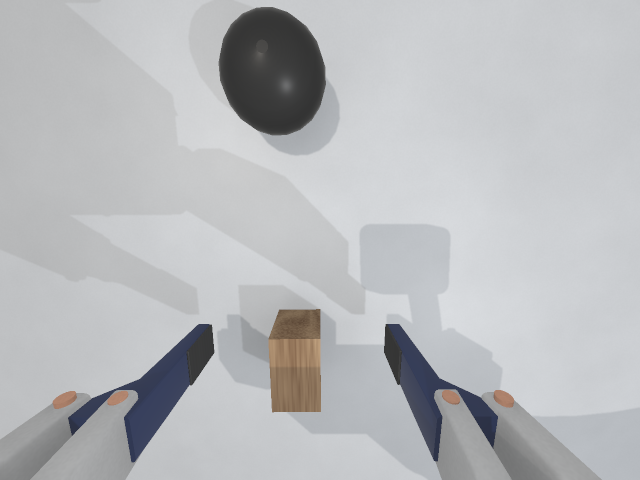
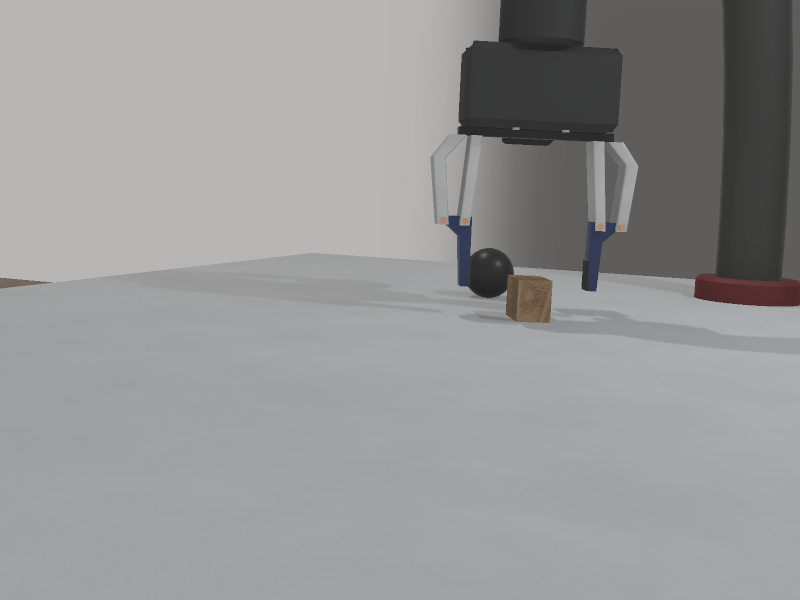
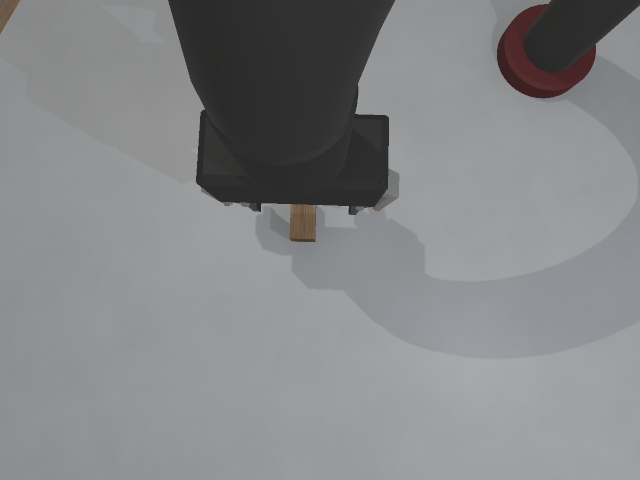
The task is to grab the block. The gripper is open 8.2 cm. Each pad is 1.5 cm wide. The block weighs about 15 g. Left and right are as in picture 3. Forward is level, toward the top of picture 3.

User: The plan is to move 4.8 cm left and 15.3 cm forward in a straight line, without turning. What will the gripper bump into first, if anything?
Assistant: The ball
